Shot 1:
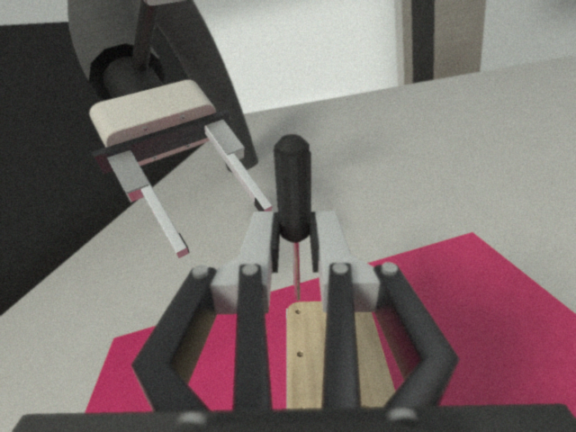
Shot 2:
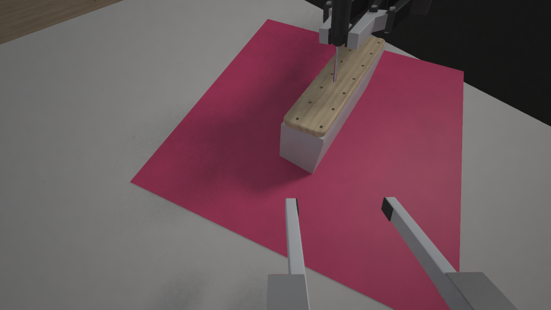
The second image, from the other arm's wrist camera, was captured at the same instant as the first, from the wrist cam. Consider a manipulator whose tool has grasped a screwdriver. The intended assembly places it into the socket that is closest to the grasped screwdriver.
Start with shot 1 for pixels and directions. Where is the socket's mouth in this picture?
(300, 353)
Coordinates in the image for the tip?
(297, 298)
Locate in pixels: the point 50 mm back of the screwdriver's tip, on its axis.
(294, 212)
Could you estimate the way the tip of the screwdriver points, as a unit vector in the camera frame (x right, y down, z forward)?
[0.02, 0.84, 0.54]
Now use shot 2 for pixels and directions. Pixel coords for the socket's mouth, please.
(333, 109)
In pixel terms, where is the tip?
(334, 81)
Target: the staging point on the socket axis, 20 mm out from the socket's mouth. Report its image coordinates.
(333, 94)
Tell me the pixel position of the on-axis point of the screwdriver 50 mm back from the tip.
(339, 28)
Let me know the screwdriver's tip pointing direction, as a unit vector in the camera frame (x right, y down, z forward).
[0.12, 0.59, 0.79]
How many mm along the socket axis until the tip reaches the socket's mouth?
39.0 mm
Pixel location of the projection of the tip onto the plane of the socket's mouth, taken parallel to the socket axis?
(332, 111)
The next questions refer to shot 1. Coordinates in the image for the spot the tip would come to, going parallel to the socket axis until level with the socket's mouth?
(297, 348)
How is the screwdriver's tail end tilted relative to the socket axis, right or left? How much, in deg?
left, 1°
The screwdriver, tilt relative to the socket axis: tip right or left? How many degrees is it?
right, 1°
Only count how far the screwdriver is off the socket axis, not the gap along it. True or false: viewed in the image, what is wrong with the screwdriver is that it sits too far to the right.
False
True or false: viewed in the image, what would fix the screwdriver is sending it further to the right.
True
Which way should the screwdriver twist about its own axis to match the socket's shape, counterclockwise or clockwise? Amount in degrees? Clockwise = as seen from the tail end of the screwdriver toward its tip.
Unclear from this view: probably between 33° clockwise and 13° counterclockwise. A closer look or another angle would help.
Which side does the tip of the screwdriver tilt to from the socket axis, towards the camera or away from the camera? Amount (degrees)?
away, 1°
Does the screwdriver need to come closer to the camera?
Yes.
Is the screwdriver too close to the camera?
No.
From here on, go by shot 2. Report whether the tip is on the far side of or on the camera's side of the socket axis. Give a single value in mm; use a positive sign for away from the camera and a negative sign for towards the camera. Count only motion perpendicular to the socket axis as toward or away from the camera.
-3.3
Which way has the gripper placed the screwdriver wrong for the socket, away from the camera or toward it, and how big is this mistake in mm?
Toward the camera, 3.3 mm.
